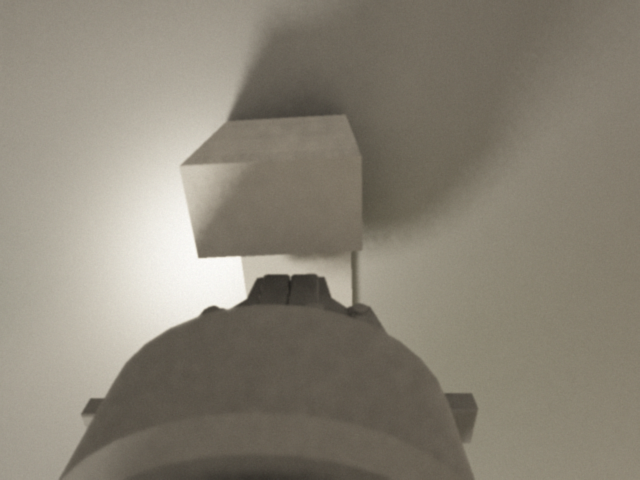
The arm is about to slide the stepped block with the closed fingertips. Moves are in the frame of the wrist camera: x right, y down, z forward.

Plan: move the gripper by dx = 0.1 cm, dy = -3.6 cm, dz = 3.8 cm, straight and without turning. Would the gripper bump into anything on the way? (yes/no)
yes
